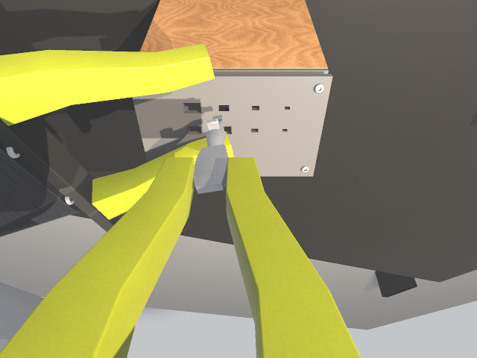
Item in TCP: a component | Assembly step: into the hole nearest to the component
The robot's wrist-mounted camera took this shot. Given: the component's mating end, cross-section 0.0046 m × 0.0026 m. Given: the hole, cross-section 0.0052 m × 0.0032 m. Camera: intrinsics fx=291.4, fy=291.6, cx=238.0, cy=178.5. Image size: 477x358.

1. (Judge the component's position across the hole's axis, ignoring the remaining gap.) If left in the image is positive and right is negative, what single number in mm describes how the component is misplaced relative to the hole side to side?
+2 mm
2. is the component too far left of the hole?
yes
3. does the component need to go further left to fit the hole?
no
